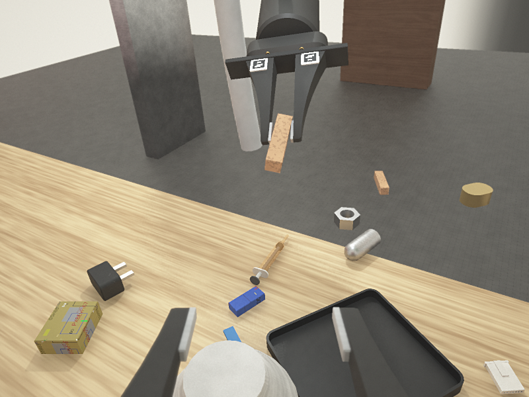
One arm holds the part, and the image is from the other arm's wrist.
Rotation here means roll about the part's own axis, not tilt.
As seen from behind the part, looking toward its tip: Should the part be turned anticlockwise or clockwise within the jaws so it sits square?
Clockwise
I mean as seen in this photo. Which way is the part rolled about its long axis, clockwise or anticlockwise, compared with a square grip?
Clockwise
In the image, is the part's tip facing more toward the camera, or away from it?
Toward
